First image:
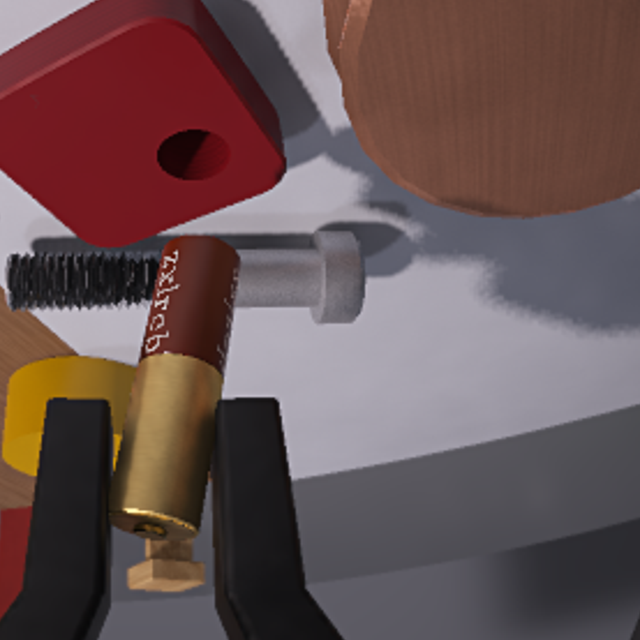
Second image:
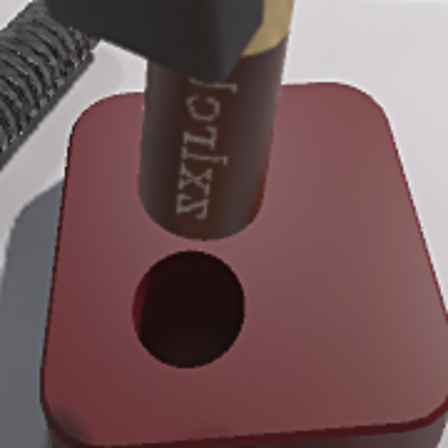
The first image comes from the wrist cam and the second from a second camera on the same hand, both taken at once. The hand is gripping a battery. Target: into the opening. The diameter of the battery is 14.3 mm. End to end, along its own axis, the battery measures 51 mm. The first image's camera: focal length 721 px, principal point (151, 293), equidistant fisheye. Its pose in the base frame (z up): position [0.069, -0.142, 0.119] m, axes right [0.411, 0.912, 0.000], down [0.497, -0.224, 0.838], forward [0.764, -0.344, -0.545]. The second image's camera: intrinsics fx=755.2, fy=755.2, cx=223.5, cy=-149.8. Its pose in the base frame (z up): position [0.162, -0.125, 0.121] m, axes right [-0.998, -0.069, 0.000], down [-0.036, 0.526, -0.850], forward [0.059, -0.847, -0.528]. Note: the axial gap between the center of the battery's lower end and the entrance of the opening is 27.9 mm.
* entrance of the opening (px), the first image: (193, 156)
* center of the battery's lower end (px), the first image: (201, 257)
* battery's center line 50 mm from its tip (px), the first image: (150, 528)
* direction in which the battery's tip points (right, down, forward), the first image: [0.18, -0.82, 0.55]
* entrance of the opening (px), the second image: (188, 305)
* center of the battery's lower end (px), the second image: (200, 189)
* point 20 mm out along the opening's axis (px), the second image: (184, 217)
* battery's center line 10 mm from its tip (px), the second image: (208, 120)
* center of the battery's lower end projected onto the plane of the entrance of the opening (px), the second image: (204, 317)
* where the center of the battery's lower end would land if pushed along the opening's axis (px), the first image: (196, 147)

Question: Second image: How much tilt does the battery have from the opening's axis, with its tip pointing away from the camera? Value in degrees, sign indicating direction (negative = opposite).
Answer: -9

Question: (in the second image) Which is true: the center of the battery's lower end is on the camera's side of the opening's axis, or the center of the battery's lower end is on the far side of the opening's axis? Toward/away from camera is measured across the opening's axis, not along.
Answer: camera's side

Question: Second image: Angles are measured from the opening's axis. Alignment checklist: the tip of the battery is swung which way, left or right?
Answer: left

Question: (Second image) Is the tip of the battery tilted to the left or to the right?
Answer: The tip is tilted to the left.

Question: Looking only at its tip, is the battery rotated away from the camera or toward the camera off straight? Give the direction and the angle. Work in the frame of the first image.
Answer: Away from the camera, 2°
